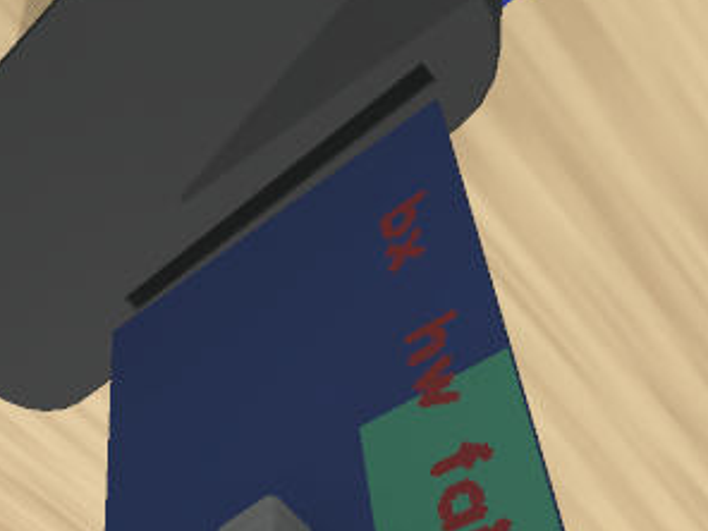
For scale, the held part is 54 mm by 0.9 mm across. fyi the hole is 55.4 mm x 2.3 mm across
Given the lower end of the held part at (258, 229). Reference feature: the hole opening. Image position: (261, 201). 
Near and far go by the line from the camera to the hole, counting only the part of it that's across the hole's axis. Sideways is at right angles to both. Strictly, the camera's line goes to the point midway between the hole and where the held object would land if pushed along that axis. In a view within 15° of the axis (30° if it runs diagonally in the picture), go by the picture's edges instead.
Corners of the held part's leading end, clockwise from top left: (119, 325), (425, 105), (429, 109), (124, 328)
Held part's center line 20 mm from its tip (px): (269, 352)
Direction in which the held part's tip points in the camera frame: [-0.09, -0.80, 0.59]
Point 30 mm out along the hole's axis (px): (206, 330)
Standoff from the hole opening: 9.3 mm
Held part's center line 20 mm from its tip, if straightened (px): (220, 319)
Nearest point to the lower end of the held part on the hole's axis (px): (246, 235)
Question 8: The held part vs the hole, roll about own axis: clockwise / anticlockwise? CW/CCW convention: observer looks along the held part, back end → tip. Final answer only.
Clockwise
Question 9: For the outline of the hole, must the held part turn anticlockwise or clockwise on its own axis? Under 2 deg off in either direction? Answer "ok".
Anticlockwise
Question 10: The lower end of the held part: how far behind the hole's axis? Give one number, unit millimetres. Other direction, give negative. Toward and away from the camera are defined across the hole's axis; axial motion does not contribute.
-1.6
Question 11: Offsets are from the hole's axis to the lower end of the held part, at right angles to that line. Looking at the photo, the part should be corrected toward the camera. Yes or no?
No
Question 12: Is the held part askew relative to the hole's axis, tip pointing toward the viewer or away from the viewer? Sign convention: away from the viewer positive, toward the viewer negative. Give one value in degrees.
-8
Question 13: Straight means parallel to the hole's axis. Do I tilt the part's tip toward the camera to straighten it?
No.
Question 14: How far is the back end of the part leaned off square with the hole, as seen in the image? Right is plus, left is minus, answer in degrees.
19°
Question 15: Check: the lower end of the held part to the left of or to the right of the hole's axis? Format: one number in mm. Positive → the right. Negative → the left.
1.0
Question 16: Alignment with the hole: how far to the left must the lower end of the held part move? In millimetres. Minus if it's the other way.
1.0
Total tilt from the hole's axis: 20 deg
